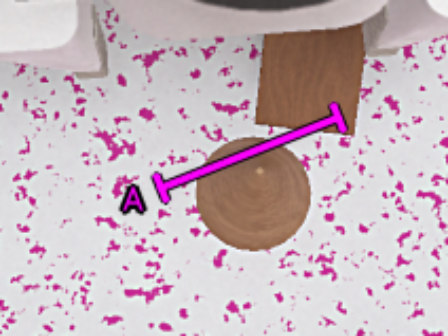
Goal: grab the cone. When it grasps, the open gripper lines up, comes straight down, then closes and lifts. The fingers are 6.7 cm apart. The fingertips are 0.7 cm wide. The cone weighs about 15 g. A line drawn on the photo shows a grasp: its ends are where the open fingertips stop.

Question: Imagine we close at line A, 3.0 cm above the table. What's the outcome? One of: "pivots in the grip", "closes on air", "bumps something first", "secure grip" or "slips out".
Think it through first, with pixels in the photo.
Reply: Open fingertips: [161, 187] and [338, 117]
Way in: clear.
The fingers overlap it by 0.5 cm from their tips.
They meet a corner or a slope.
That's too steep for friction to hold.
Answer: slips out
